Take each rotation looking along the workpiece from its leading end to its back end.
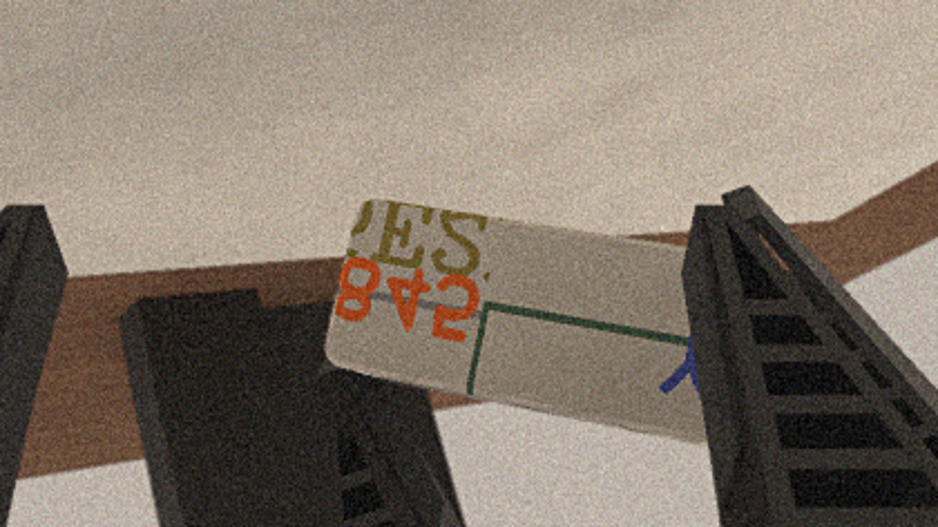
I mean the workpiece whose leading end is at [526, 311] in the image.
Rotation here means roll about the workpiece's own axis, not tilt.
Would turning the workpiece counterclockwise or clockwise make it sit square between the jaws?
Counterclockwise
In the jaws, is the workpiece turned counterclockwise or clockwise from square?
Clockwise
